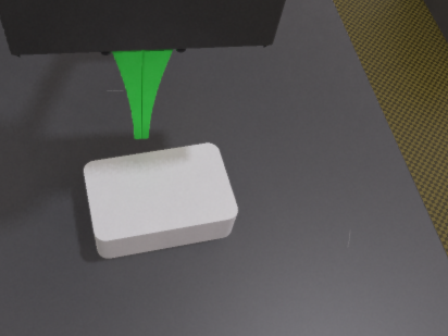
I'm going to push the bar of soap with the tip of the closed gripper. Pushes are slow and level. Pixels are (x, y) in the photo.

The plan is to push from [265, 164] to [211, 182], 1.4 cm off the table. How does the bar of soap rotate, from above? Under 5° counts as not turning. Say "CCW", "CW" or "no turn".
no turn
